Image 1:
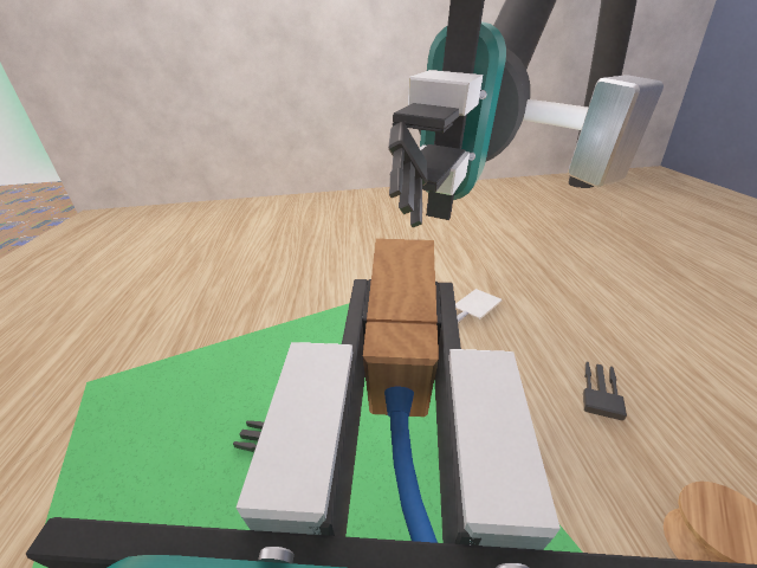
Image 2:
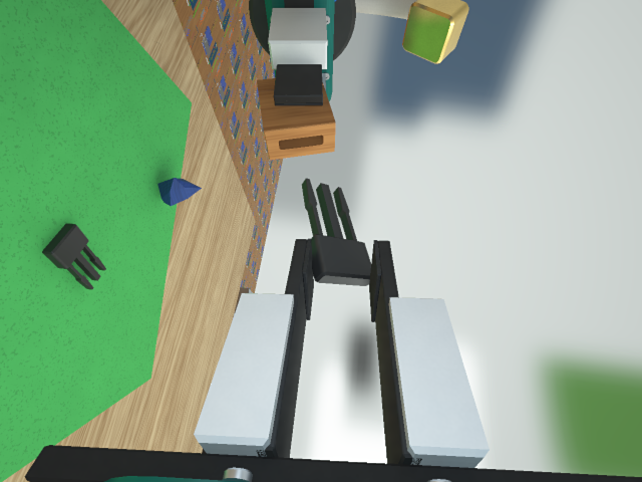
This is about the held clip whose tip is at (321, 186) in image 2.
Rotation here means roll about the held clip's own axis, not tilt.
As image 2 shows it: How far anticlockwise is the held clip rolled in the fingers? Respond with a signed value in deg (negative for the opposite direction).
-33.1
